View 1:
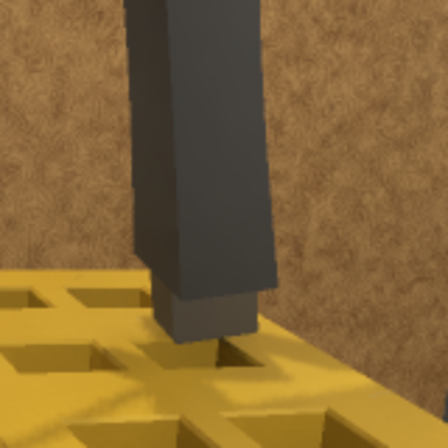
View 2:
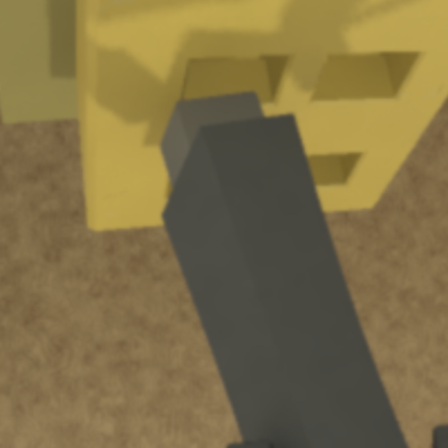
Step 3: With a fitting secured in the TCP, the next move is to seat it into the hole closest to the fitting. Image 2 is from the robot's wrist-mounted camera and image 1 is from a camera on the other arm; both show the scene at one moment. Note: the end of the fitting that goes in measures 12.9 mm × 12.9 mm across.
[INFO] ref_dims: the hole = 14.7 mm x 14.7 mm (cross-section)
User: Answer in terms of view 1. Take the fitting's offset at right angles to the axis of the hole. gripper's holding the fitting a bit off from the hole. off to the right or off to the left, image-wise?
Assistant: to the right
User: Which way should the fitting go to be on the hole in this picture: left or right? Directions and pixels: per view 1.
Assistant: left
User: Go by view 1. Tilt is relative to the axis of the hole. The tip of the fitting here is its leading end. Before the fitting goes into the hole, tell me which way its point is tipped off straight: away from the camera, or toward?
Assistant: Away
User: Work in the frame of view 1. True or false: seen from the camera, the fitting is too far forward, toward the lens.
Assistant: False
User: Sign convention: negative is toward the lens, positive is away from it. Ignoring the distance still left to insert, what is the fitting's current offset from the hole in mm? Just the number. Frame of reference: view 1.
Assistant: 6.9
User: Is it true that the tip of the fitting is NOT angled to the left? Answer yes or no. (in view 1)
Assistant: yes
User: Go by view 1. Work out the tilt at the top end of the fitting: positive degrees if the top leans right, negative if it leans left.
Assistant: -8°
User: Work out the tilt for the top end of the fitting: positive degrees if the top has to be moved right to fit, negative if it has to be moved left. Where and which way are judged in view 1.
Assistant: +8°
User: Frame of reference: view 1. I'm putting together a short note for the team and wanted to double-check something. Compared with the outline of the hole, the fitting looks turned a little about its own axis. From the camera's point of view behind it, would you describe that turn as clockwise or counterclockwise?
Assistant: Clockwise
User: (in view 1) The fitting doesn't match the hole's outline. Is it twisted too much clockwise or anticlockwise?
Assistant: clockwise
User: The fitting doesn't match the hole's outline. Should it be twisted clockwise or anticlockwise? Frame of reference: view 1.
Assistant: anticlockwise
